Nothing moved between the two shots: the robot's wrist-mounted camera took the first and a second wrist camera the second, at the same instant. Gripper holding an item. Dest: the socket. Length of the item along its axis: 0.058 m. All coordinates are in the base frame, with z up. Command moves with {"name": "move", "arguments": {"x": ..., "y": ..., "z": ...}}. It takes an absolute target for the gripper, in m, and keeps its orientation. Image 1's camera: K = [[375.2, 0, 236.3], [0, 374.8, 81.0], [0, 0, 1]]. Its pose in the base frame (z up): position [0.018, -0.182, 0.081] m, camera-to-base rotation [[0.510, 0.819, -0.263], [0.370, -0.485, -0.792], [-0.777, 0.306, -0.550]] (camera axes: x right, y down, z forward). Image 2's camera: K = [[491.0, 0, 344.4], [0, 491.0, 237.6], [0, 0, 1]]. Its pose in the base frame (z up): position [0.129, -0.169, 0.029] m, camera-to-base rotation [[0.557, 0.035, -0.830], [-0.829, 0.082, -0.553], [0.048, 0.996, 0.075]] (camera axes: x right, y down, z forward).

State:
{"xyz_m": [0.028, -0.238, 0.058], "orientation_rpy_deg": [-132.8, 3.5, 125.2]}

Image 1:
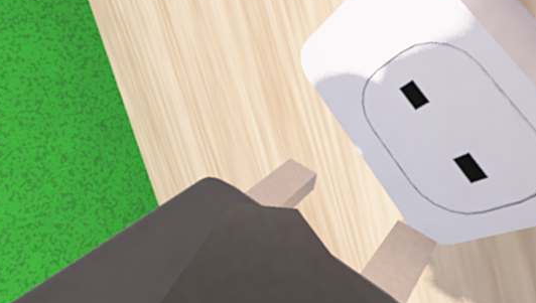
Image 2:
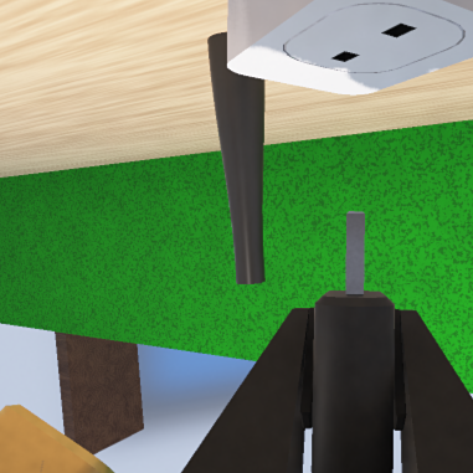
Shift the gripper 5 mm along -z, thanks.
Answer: {"name": "move", "arguments": {"x": 0.028, "y": -0.238, "z": 0.053}}

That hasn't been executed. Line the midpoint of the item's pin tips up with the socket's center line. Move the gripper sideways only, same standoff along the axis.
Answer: {"name": "move", "arguments": {"x": 0.029, "y": -0.241, "z": 0.058}}
